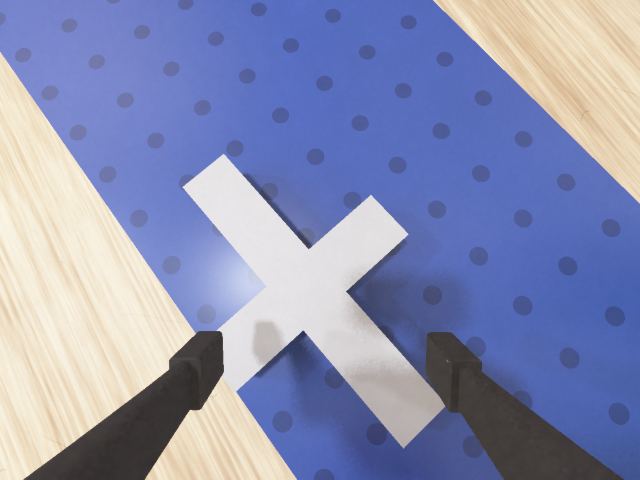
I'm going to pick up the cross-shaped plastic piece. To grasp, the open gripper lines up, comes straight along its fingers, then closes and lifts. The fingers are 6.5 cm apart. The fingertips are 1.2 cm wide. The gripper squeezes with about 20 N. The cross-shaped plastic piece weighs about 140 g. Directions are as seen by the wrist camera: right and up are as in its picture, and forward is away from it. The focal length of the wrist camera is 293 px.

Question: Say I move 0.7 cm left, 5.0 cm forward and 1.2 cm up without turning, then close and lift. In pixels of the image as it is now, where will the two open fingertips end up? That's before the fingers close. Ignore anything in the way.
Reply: (242, 290) and (374, 290)

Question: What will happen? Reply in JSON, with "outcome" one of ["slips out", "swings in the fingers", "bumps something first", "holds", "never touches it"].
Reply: {"outcome": "holds"}
